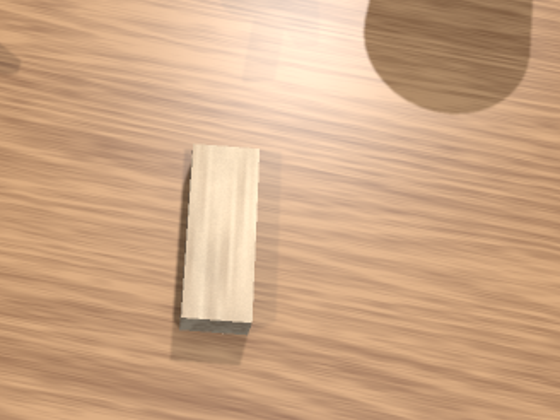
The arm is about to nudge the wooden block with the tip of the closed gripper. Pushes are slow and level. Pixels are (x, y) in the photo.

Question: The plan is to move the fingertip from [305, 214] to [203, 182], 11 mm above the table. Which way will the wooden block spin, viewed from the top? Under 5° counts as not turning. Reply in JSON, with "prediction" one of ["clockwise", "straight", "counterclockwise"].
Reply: {"prediction": "counterclockwise"}

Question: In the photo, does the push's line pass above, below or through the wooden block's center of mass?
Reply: Above it
